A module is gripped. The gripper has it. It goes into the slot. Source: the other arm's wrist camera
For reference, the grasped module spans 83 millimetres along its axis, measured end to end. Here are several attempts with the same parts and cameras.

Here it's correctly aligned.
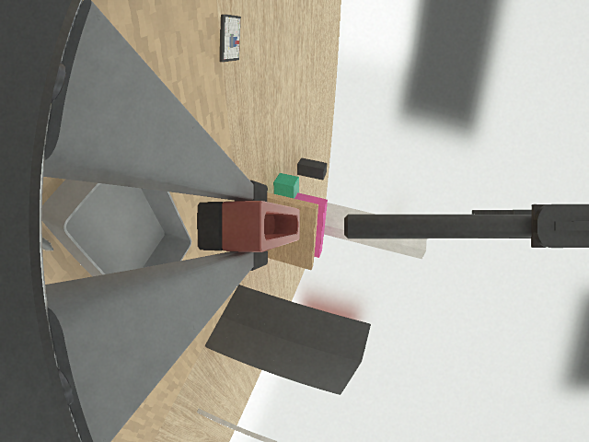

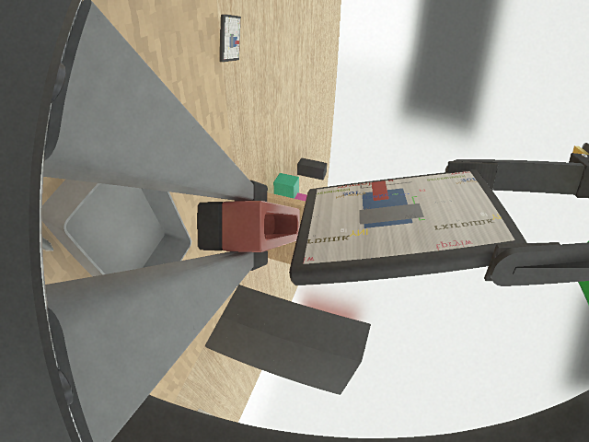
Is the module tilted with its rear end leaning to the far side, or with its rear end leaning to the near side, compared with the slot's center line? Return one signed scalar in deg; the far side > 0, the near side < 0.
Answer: -4

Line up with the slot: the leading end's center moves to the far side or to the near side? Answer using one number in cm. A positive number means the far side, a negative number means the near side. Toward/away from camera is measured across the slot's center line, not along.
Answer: 0.4

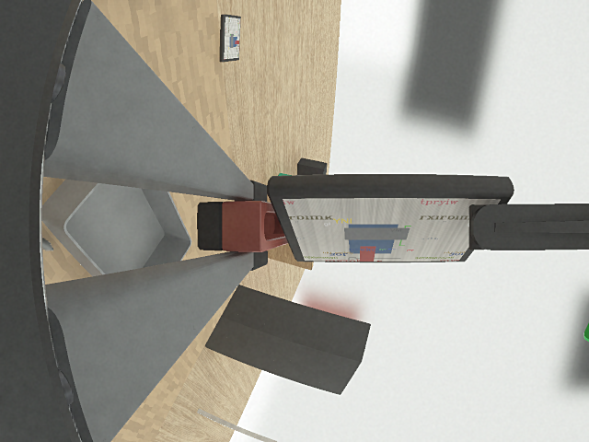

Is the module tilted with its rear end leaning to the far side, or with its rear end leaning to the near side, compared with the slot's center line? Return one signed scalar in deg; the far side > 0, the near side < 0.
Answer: 0

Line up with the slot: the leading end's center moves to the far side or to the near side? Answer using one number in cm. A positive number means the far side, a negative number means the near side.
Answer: 0.8

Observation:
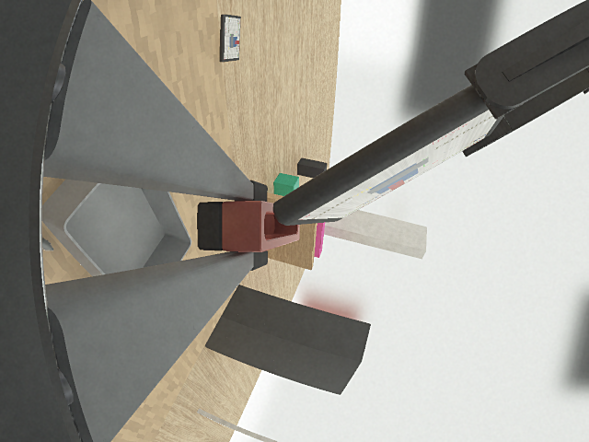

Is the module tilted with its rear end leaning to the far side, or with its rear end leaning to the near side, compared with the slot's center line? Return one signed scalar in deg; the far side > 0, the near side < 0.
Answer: -14

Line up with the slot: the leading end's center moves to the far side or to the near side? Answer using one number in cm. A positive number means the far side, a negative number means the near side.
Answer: 1.2

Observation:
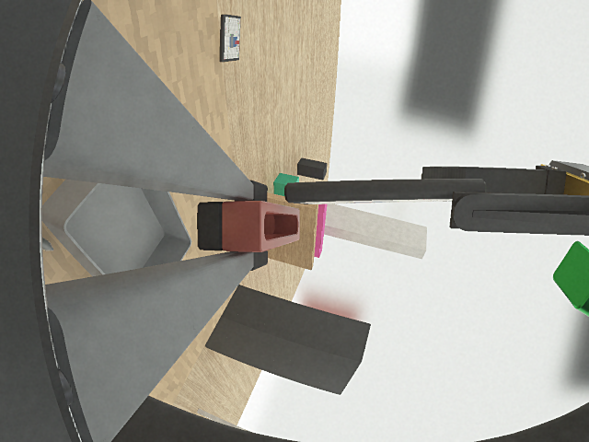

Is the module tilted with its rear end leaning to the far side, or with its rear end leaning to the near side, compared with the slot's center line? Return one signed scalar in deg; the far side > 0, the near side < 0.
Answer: 0

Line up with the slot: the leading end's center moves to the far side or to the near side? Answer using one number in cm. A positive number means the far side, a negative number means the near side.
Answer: -1.9

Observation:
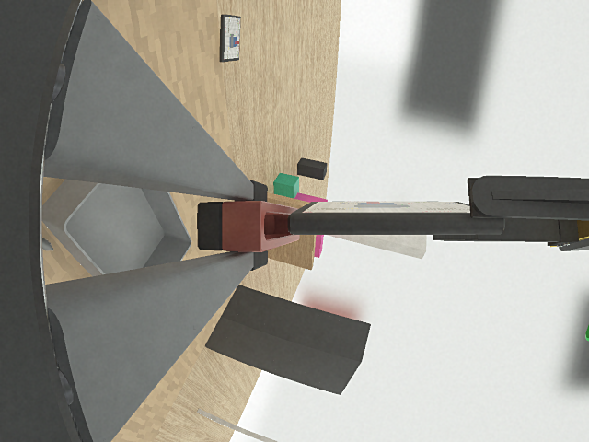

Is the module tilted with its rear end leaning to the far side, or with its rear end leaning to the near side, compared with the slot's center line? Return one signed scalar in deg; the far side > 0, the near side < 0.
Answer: 0

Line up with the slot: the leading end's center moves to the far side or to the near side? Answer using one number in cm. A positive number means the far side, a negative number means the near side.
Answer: -0.9

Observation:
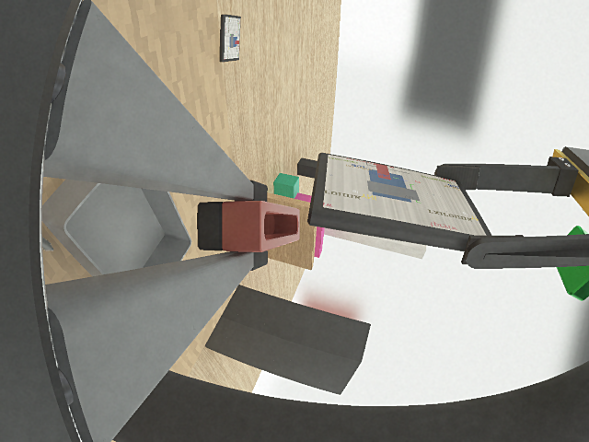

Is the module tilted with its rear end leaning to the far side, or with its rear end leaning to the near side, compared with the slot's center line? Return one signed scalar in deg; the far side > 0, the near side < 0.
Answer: 9

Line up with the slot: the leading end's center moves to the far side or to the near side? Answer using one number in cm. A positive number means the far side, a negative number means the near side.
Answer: -1.1
